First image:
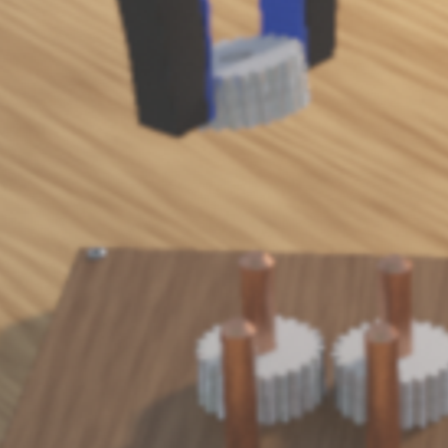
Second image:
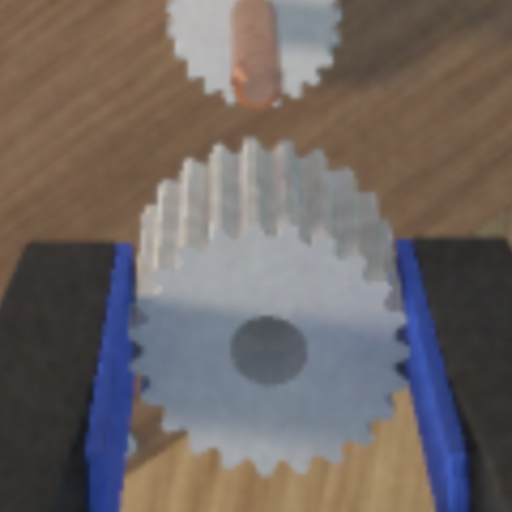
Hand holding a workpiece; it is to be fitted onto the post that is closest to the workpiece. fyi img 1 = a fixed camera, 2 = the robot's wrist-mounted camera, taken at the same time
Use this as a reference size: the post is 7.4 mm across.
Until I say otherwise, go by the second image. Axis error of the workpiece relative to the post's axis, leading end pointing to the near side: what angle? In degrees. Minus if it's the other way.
+10
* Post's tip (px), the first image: (256, 254)
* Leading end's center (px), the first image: (245, 108)
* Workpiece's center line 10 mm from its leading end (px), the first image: (237, 63)
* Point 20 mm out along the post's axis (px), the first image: (252, 170)
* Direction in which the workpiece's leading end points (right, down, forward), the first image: [0.14, 0.93, 0.35]
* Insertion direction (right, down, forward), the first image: [0.01, 0.89, 0.46]
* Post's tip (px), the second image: (257, 88)
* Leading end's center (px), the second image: (265, 255)
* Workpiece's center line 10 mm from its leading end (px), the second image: (268, 338)
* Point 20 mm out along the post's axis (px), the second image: (261, 170)
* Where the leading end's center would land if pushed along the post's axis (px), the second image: (257, 97)
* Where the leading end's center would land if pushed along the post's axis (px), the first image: (251, 252)
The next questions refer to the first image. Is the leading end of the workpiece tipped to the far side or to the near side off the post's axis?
Near side
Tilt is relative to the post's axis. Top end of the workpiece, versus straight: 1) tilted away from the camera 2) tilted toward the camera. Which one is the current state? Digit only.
1
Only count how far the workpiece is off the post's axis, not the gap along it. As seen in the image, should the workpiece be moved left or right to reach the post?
Right
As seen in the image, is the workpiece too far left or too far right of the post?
Too far left
